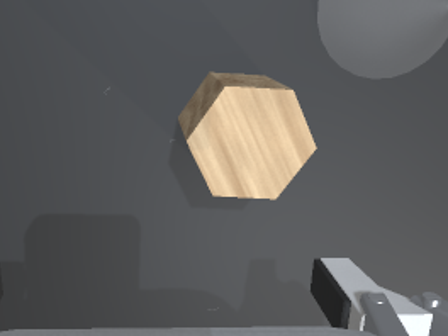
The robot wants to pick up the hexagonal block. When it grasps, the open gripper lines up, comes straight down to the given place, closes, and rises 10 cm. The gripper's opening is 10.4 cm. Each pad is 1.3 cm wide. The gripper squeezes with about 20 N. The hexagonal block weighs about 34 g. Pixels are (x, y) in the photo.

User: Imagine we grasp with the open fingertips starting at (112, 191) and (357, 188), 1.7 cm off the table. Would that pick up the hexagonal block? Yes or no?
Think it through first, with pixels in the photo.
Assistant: Way in: clear.
The fingers overlap it by 2.3 cm from their tips.
They only catch its edge, so the first finger pushes it aside.
Answer: No
